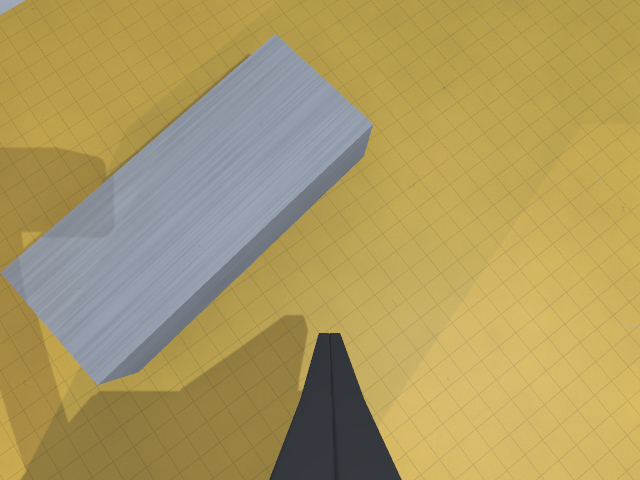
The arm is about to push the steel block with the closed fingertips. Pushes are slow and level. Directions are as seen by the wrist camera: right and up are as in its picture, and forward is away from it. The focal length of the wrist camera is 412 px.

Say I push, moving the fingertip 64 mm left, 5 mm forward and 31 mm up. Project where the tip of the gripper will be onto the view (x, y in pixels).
[172, 258]

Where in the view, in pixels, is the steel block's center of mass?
[205, 206]

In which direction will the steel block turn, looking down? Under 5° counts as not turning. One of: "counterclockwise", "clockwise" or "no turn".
clockwise

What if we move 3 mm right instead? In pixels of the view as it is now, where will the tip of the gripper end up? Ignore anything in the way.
[336, 338]

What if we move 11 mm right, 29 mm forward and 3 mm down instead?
[351, 330]
